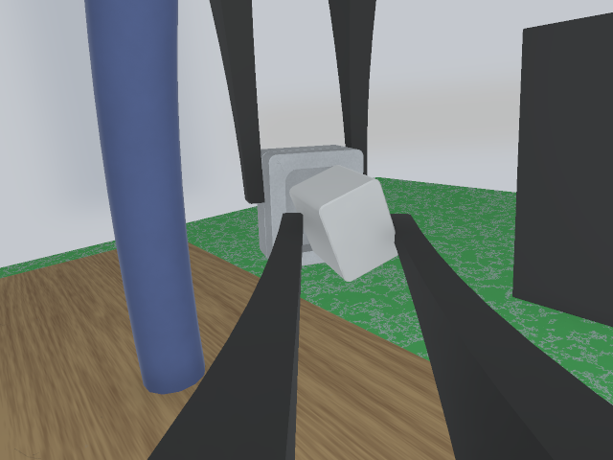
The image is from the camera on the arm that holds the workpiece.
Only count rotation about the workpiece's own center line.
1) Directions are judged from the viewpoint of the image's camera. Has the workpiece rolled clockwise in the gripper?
no
